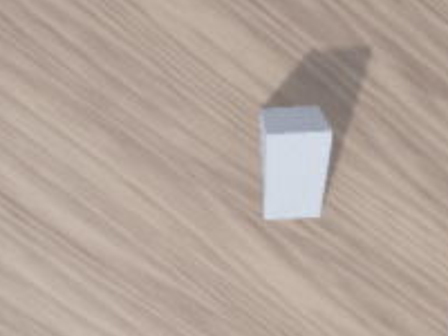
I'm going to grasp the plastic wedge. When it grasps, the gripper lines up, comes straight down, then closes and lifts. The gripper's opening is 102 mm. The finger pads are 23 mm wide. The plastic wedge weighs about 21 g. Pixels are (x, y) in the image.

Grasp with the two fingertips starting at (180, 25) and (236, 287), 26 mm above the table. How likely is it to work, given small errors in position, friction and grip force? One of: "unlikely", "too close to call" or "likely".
unlikely
